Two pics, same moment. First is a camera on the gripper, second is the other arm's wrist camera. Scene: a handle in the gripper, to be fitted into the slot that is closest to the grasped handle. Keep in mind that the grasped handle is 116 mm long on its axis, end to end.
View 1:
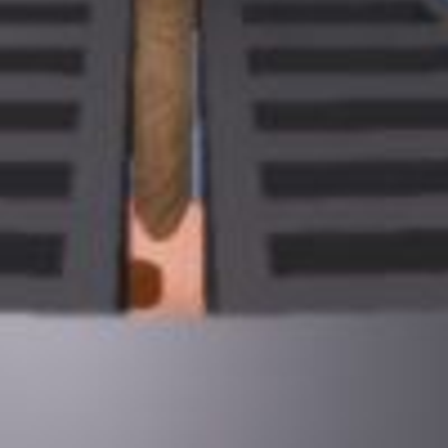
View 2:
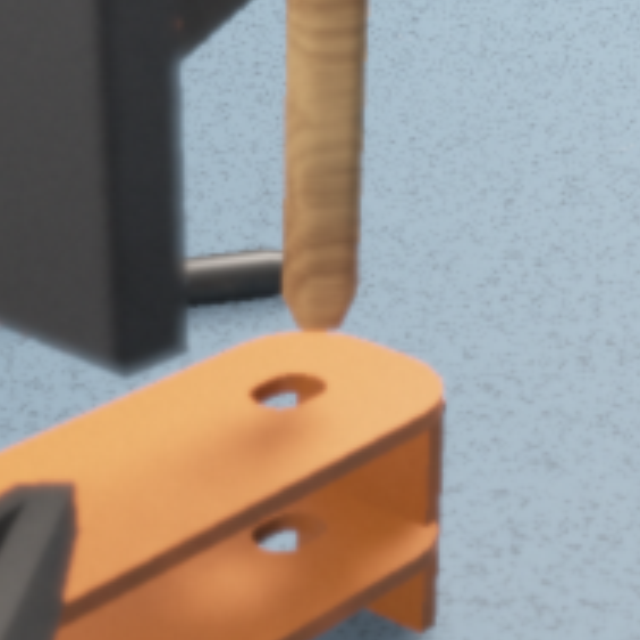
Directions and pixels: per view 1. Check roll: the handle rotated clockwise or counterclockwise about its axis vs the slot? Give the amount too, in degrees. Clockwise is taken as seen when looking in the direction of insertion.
Clockwise, 30°
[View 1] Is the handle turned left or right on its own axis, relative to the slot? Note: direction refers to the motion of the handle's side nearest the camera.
Left
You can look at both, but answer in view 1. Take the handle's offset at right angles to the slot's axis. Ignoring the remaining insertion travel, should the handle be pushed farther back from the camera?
No.
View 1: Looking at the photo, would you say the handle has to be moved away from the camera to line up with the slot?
No
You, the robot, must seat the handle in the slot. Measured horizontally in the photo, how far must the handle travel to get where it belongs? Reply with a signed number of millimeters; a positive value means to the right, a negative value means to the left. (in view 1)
-4 mm
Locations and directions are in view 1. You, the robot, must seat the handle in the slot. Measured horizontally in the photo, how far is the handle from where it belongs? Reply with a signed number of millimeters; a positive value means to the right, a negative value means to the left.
+4 mm
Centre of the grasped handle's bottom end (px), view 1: (163, 228)
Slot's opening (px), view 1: (136, 284)
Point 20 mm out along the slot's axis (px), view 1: (133, 172)
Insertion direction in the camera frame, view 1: [0.00, 0.88, 0.47]
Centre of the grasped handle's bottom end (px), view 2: (319, 325)
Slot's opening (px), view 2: (288, 390)
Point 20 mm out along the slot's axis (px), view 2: (287, 230)
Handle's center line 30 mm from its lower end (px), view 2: (326, 67)
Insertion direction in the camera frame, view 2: [-0.02, 0.86, 0.51]
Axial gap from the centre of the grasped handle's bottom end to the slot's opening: 9 mm
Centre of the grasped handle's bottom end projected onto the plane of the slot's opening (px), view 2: (318, 395)
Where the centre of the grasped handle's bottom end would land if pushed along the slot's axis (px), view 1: (163, 277)
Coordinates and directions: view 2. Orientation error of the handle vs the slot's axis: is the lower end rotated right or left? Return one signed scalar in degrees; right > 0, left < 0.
-1
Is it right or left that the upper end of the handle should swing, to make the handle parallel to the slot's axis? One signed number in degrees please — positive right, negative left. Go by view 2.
-1
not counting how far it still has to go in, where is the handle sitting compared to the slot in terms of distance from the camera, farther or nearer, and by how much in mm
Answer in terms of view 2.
nearer, 1 mm
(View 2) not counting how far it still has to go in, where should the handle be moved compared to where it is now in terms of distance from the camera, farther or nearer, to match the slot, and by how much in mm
farther, 1 mm
